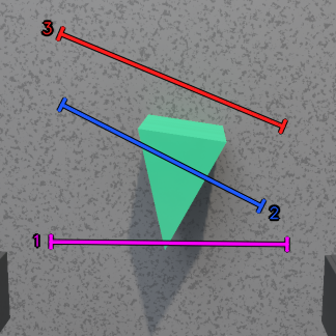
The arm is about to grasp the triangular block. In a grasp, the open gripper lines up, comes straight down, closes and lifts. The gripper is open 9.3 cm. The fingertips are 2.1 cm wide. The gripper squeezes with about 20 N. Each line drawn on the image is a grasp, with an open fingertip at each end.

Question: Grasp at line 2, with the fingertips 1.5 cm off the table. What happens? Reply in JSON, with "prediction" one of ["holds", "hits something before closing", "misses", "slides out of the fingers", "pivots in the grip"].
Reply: {"prediction": "holds"}
